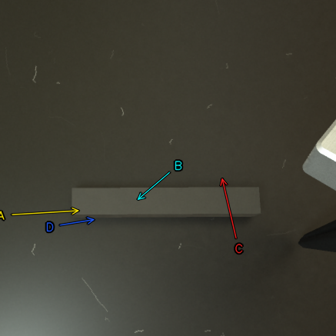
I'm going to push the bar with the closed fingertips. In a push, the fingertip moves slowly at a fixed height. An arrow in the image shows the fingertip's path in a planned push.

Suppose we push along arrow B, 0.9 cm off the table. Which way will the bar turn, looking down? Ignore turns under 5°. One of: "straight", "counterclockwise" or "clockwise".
counterclockwise
